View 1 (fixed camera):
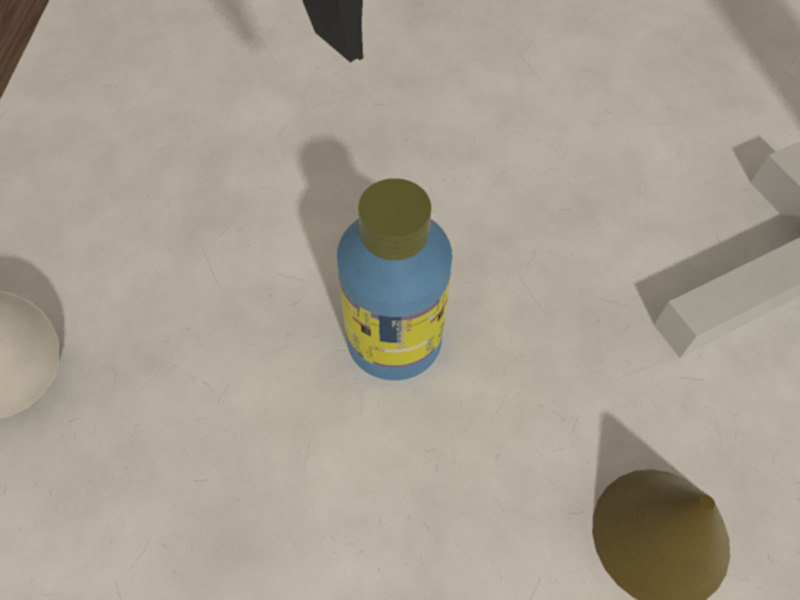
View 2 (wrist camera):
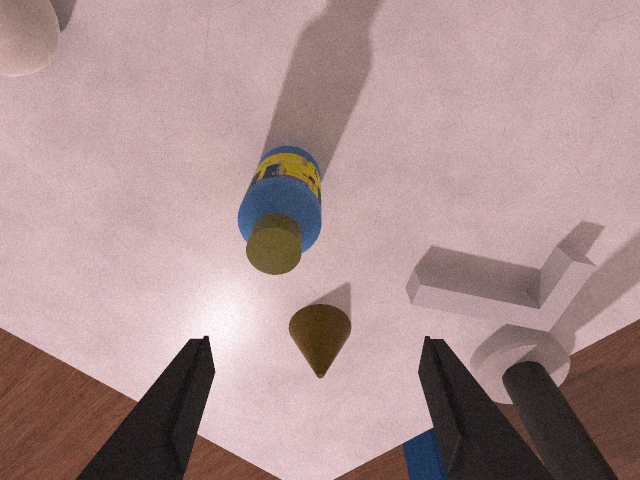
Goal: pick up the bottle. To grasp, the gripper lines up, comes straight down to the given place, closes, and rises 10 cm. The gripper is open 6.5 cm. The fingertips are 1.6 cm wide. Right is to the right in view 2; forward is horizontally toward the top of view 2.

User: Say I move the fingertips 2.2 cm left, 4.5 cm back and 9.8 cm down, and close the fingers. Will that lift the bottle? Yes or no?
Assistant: No

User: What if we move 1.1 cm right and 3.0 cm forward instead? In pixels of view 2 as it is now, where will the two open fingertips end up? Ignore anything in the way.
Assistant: [239, 274] and [477, 275]

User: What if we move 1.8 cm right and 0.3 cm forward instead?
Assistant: [268, 346] and [479, 347]
